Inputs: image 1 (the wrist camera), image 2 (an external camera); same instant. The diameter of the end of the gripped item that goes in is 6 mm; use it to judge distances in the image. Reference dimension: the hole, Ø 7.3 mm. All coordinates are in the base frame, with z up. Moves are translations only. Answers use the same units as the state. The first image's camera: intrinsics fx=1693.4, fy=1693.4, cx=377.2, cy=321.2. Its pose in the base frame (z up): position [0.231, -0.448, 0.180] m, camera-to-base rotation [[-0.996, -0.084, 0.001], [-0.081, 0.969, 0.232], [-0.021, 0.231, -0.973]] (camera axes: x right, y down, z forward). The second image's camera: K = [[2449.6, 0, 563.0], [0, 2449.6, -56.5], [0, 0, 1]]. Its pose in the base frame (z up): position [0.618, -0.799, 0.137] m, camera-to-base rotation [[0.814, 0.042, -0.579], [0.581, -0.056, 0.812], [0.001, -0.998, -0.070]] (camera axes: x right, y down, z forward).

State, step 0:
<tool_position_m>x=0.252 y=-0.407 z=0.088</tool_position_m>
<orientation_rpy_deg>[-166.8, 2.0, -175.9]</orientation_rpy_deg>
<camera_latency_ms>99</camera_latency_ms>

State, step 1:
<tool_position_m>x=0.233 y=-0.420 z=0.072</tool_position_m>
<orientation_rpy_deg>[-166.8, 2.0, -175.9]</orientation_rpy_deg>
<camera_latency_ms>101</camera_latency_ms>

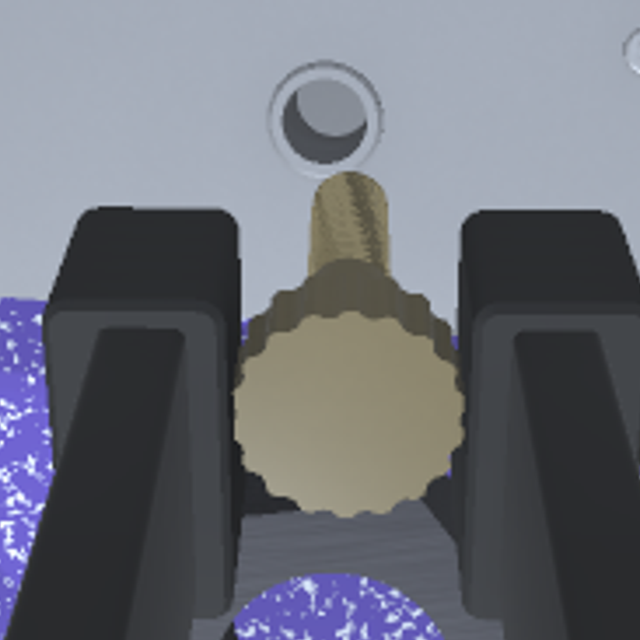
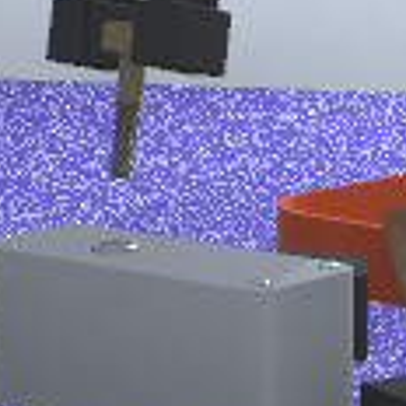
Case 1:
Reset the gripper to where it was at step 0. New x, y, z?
x=0.252 y=-0.407 z=0.088
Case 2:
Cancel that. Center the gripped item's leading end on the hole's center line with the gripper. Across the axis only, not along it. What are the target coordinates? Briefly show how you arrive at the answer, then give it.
Now at x=0.233 y=-0.420 z=0.072
Move by x=0.003 y=-0.005 z=0.000
x: 0.233 + 0.003 = 0.236
y: -0.420 - 0.005 = -0.425
z: 0.072 + 0.000 = 0.072
Answer: x=0.236 y=-0.425 z=0.072
